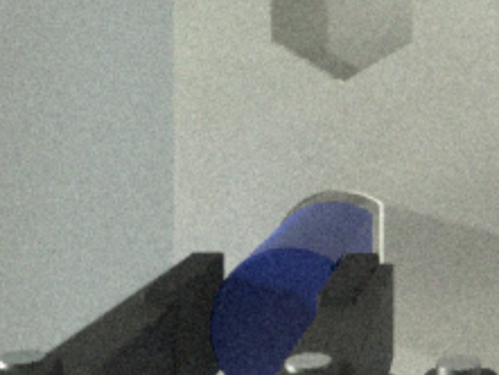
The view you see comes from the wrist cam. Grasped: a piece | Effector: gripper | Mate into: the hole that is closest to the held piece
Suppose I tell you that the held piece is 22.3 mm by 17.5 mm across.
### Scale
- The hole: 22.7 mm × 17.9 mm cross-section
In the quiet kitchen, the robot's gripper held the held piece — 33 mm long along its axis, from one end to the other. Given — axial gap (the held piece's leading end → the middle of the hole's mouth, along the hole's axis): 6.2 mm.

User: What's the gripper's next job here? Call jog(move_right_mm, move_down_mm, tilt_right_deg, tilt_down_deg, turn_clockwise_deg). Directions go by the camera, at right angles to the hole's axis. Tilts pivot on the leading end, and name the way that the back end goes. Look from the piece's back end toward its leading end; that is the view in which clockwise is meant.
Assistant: jog(0.0, 0.1, 0, 0, 0)
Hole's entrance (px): (340, 259)
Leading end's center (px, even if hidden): (334, 268)
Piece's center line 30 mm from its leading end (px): (294, 322)
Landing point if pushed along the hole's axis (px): (340, 259)
